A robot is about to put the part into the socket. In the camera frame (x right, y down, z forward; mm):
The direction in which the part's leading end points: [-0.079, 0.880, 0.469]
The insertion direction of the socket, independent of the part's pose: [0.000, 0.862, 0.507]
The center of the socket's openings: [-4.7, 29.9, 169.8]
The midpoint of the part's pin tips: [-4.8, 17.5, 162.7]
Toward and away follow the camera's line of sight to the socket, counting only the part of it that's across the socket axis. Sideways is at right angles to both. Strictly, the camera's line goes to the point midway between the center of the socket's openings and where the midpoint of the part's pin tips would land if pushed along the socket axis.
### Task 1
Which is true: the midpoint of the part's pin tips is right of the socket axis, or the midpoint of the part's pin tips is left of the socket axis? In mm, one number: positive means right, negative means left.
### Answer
0
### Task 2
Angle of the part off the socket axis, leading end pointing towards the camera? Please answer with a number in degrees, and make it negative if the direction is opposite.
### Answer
2
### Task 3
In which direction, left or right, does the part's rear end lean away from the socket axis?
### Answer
Right
